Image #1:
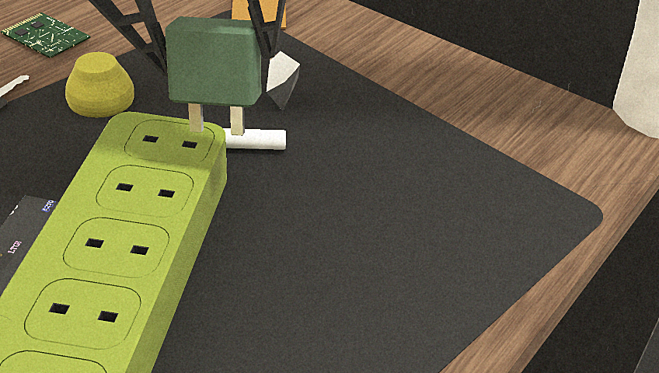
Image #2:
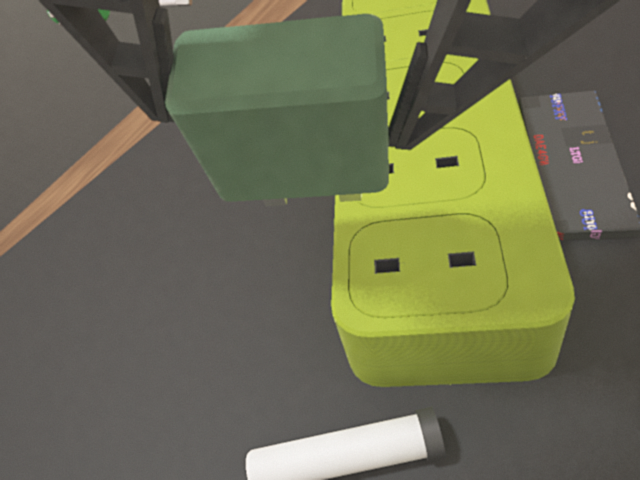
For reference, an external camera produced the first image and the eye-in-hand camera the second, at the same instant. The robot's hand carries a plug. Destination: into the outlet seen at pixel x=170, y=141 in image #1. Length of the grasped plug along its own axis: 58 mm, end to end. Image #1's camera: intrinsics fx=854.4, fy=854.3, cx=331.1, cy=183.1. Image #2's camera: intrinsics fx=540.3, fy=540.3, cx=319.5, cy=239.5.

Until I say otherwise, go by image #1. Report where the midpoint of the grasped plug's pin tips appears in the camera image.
[217, 132]

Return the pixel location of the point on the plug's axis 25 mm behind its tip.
[215, 86]

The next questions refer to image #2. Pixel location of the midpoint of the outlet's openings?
[423, 262]

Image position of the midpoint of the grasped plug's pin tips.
[313, 198]

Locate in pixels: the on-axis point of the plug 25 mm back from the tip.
[299, 150]

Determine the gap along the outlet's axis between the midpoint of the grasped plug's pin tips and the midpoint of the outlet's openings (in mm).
19.9

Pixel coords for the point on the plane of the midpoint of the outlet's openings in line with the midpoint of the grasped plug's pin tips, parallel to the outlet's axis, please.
[326, 240]

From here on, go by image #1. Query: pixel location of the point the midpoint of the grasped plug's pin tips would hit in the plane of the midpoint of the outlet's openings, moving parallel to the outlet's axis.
[218, 162]

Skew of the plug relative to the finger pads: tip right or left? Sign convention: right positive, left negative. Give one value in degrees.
-14

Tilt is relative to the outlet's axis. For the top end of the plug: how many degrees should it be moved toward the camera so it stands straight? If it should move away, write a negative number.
+15°

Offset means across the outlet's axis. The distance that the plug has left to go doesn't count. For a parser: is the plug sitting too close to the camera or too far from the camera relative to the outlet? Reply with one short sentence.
It is too close to the camera.

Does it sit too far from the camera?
No.

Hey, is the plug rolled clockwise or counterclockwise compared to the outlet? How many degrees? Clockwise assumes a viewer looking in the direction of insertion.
0°

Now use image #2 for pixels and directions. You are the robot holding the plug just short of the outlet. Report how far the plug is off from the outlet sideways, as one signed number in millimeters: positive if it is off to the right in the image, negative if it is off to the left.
-28.3 mm

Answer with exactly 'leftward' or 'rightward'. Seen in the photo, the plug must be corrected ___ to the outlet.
rightward
